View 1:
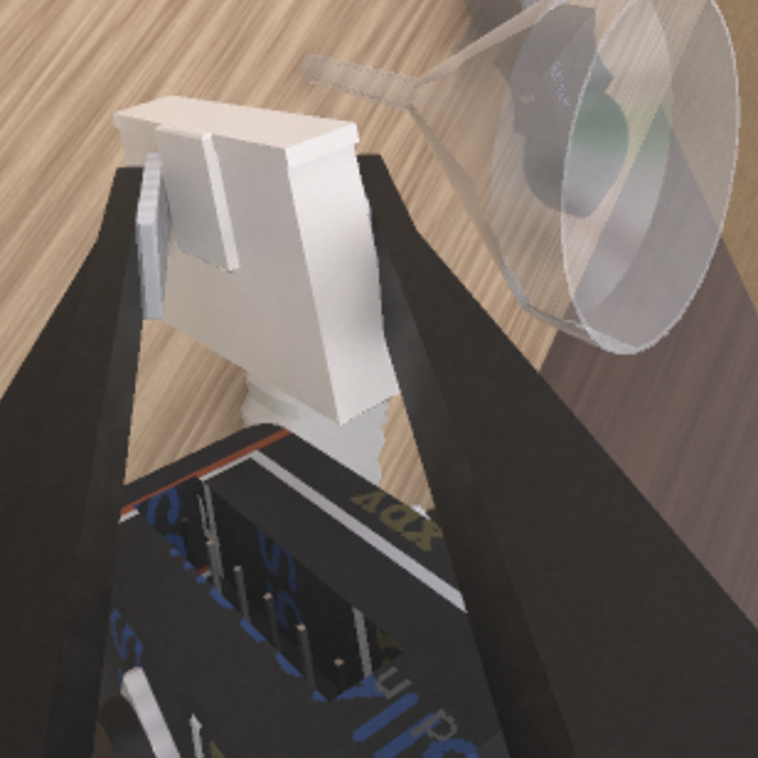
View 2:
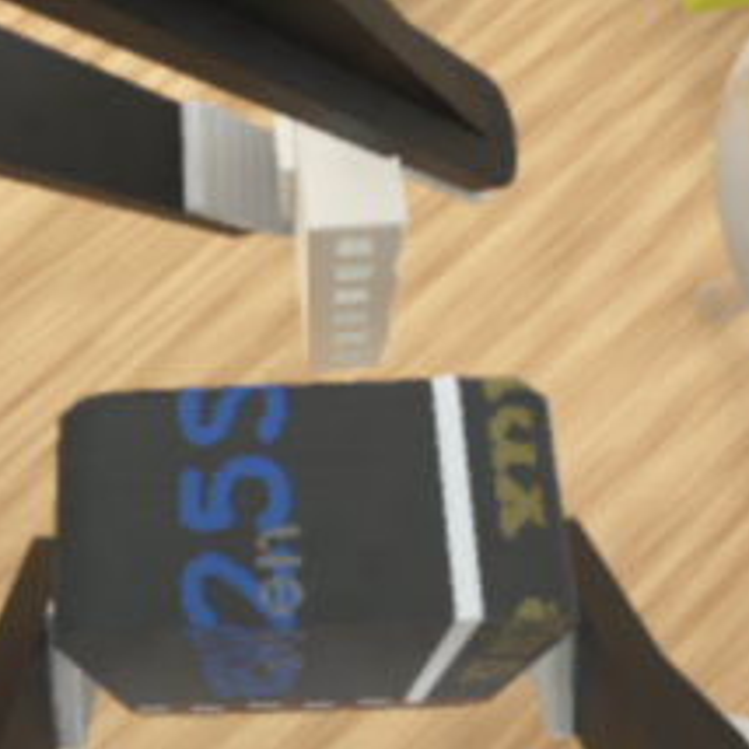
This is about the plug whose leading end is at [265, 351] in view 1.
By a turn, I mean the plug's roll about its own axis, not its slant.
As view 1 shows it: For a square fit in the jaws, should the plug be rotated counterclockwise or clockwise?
clockwise
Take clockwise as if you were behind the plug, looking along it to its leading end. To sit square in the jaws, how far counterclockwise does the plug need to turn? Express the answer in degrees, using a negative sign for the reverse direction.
-32
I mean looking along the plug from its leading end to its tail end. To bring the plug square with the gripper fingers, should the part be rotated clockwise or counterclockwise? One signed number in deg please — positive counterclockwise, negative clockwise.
32
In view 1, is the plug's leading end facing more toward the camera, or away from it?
away
